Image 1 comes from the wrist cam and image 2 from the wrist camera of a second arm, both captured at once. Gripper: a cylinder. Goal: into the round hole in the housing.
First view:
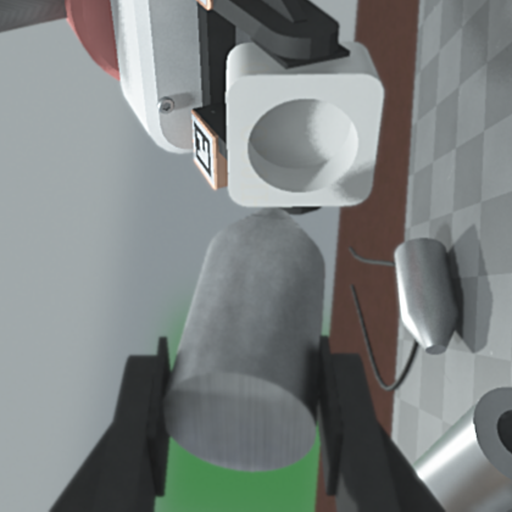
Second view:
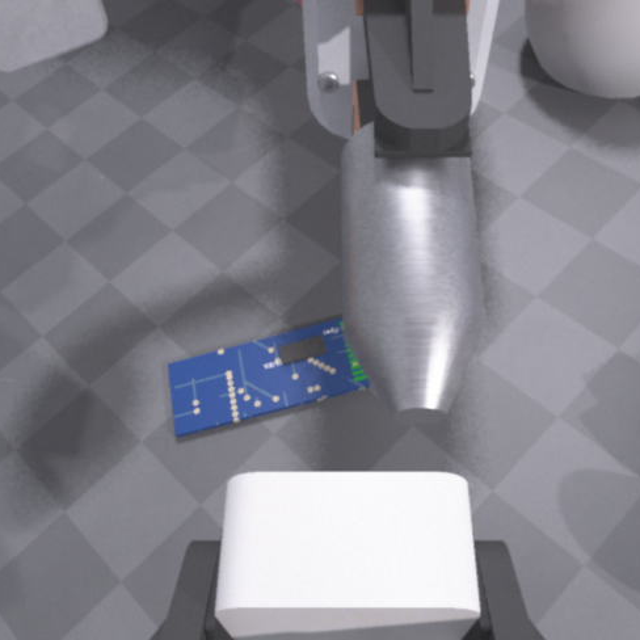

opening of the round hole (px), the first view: (302, 147)
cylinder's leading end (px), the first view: (272, 222)
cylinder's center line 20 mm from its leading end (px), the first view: (260, 294)
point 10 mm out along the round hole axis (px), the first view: (306, 175)
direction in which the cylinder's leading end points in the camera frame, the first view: [0.16, -0.56, 0.82]
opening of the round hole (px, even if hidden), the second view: (351, 512)
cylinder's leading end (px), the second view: (418, 416)
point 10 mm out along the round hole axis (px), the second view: (351, 448)
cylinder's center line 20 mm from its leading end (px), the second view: (411, 293)
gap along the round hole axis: 12.1 mm
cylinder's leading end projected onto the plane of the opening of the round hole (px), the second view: (423, 496)
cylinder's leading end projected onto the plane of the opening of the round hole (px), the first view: (269, 187)
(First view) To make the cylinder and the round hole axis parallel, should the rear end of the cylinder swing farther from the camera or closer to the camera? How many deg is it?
2° farther
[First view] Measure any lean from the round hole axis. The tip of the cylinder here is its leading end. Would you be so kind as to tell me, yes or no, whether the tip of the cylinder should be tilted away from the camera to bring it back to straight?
No
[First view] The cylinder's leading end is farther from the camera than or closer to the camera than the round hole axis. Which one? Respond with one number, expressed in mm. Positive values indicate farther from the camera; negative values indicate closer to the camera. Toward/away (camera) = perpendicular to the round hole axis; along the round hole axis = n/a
8.8
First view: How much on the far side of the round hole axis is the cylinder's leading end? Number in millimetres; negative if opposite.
8.8
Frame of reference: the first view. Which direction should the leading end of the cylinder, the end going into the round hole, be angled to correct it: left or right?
left
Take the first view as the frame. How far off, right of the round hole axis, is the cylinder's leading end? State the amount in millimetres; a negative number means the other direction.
-7.6
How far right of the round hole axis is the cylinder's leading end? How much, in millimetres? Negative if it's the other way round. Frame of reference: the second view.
10.0
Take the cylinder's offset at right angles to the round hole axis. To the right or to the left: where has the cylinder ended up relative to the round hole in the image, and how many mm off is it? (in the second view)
To the right, 10.0 mm
